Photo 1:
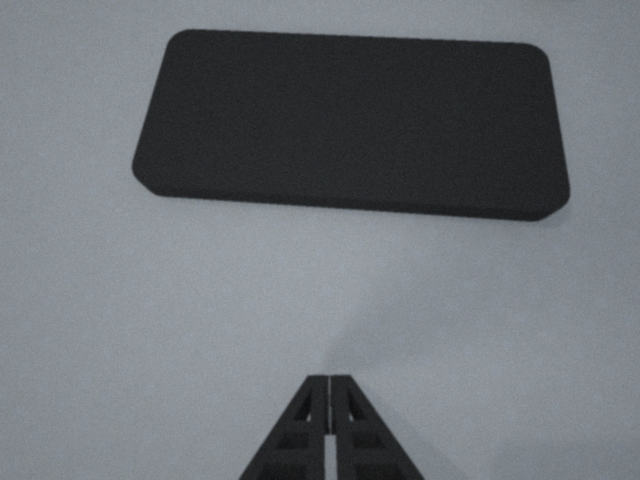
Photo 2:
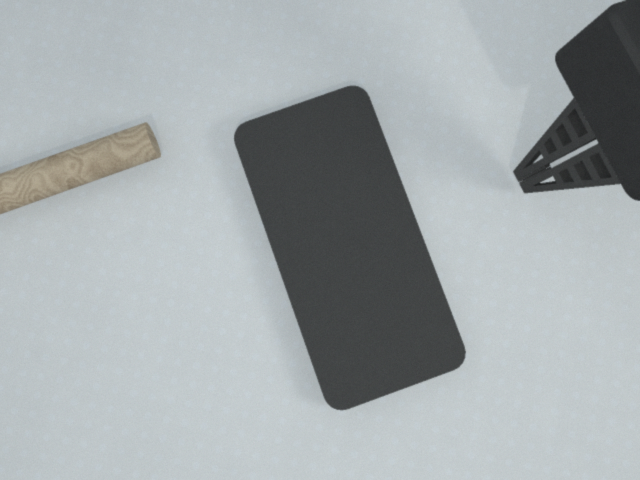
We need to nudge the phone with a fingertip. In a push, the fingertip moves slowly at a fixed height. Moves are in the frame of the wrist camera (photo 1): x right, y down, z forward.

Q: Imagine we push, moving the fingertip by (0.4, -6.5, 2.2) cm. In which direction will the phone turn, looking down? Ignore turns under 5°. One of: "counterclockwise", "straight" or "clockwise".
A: straight

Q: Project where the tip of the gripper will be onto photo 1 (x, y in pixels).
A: (340, 154)
